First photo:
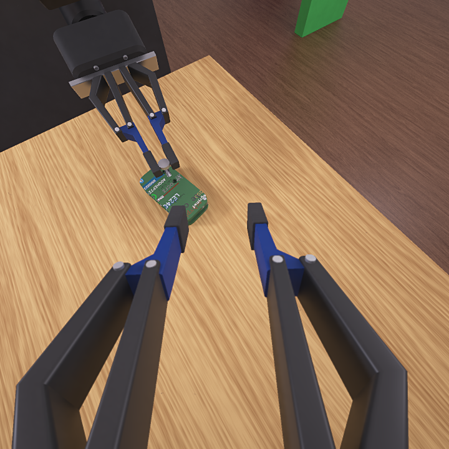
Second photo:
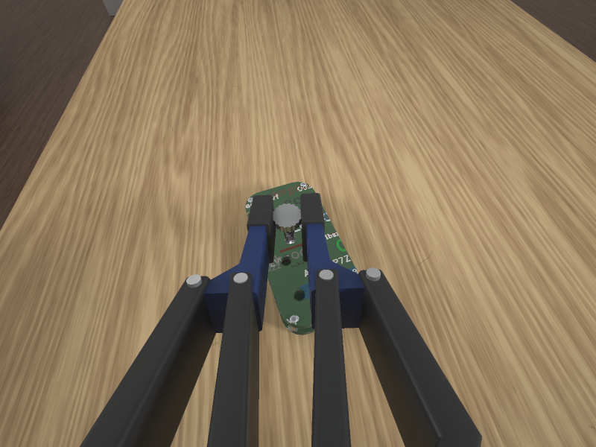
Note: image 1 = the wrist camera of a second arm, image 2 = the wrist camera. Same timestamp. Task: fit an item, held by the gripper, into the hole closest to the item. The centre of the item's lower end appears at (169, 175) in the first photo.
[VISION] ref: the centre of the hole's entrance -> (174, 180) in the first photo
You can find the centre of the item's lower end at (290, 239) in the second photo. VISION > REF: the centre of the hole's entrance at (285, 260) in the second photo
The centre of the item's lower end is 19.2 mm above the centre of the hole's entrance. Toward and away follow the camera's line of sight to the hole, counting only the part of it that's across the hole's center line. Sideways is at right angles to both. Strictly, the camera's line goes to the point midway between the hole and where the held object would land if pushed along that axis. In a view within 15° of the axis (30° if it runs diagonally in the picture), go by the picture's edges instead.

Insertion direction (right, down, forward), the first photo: [0.03, 0.36, 0.93]
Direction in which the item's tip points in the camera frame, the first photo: [0.02, 0.39, 0.92]
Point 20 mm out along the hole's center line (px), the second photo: (283, 243)
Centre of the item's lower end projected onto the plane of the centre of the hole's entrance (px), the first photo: (173, 183)
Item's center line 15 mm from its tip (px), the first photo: (165, 167)
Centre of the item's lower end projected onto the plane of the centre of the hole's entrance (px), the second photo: (291, 256)
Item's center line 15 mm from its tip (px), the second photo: (288, 224)

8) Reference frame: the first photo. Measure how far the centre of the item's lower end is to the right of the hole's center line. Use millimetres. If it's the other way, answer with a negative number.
-3.3
